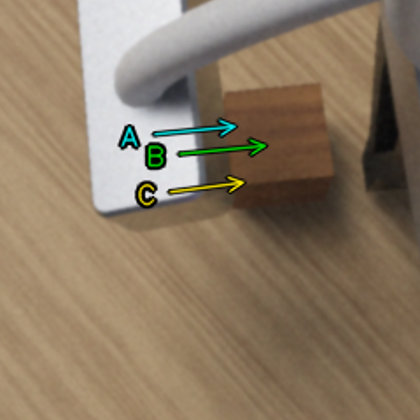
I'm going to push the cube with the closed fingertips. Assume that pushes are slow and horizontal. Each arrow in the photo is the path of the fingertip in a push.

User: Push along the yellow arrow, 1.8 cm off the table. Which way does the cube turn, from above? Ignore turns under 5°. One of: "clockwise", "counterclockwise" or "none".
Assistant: counterclockwise
